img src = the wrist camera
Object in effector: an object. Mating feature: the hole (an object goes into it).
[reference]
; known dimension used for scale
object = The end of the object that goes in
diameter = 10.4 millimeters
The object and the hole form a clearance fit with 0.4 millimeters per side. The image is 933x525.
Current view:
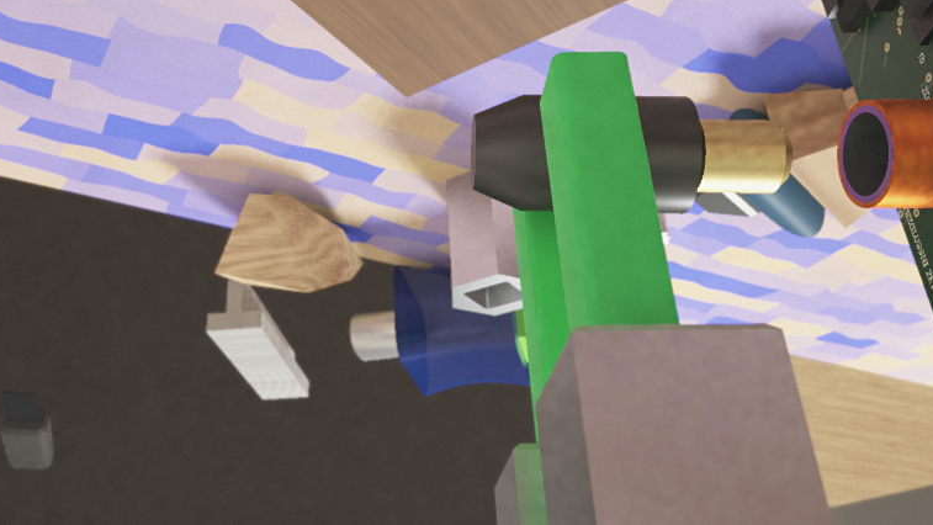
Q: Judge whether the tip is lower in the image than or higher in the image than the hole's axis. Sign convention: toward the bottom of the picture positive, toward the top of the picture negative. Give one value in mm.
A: 0.3
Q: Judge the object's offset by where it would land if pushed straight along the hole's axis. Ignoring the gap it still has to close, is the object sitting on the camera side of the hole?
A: No
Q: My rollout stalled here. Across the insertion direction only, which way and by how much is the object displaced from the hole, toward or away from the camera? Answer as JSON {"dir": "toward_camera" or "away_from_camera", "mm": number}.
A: {"dir": "away_from_camera", "mm": 9.0}
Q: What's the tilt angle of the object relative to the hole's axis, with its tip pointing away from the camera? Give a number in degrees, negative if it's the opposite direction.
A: -3
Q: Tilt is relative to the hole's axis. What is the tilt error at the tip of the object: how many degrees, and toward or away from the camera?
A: 3° toward the camera
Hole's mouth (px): [865, 154]
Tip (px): [782, 157]
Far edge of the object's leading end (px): [772, 157]
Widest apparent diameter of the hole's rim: 84 px
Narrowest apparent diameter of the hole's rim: 46 px
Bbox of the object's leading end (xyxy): [772, 131, 792, 182]
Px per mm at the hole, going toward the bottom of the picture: 7.5
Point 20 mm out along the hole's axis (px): [715, 155]
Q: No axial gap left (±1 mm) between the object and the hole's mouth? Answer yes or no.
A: No
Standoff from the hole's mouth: 7.0 mm
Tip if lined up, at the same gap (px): [812, 154]
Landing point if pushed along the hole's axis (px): [830, 156]
